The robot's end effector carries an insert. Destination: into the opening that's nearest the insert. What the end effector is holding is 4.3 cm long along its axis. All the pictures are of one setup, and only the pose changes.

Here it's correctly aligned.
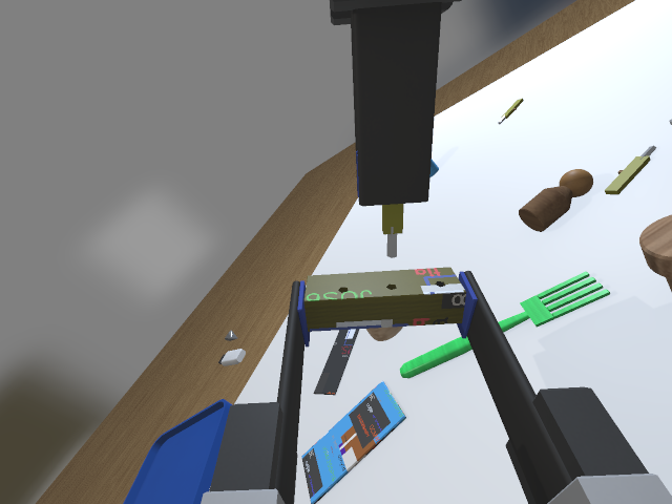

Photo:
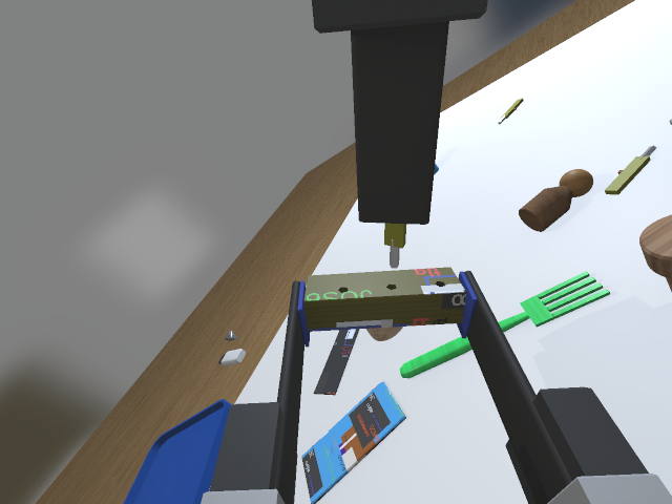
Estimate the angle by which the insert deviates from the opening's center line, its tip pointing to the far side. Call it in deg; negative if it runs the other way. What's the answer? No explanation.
7.1

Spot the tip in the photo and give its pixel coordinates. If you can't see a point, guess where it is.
(394, 265)

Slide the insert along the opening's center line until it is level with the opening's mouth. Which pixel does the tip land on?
(393, 287)
